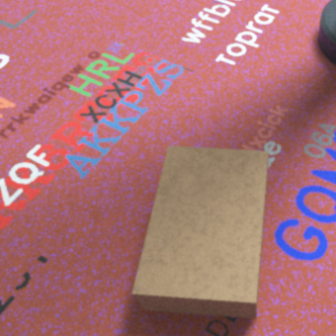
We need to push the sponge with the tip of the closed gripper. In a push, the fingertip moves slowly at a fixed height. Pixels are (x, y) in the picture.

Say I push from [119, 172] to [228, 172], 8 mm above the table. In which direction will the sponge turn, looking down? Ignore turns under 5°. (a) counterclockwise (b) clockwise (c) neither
b

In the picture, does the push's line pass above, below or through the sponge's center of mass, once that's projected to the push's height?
Above it

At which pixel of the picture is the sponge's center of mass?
[209, 226]

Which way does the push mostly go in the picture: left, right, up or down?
right
